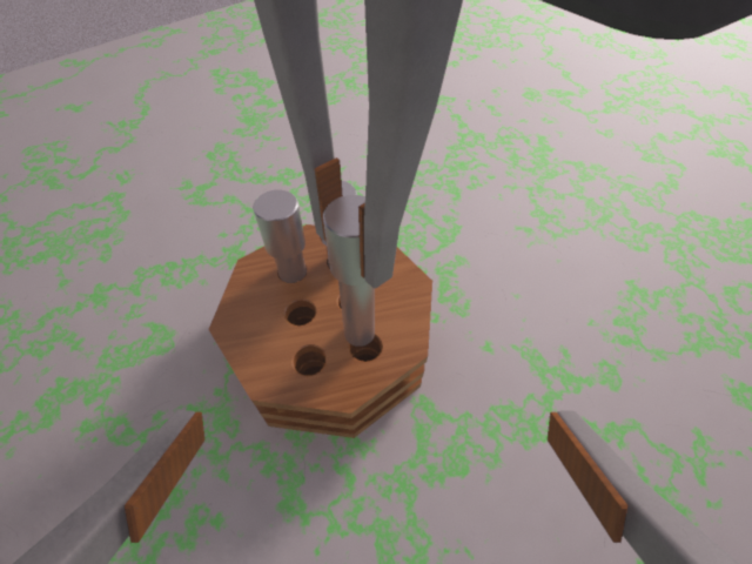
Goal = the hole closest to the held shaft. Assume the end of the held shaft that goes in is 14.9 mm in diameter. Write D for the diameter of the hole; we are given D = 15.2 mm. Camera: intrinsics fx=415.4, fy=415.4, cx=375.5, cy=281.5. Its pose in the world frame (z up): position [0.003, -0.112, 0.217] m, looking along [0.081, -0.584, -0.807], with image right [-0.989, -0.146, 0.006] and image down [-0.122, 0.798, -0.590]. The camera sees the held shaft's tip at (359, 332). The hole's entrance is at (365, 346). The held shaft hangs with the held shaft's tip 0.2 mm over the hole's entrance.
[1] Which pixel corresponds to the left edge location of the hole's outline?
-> (349, 347)

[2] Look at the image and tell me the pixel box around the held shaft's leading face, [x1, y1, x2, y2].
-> [344, 319, 374, 346]

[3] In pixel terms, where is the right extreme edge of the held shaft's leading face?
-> (374, 331)

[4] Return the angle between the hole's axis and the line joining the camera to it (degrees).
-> 27

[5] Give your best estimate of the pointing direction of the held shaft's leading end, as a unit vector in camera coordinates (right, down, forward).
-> [-0.01, 0.59, 0.81]

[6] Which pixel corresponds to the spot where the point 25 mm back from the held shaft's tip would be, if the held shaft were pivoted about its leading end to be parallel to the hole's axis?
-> (357, 304)

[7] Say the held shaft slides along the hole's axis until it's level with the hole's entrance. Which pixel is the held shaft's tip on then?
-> (359, 332)

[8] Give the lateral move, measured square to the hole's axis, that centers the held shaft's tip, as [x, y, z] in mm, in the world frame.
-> [-4.2, 7.0, 0.0]

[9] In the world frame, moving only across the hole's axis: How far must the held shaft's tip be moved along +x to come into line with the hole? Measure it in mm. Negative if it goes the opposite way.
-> -4

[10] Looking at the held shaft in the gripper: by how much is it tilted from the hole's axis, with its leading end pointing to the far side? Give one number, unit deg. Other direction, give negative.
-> 0

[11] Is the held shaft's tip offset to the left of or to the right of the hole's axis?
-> Left

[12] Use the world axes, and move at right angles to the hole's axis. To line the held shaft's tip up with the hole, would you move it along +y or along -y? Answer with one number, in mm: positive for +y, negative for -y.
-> 7

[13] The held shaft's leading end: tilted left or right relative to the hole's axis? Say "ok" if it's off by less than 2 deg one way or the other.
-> ok

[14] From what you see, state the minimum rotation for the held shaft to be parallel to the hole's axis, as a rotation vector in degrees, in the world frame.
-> [0, 0, 0]

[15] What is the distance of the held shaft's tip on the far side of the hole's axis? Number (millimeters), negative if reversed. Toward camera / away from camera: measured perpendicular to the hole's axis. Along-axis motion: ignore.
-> 8

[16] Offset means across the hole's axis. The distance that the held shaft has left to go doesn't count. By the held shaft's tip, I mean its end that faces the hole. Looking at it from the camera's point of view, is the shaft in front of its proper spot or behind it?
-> behind
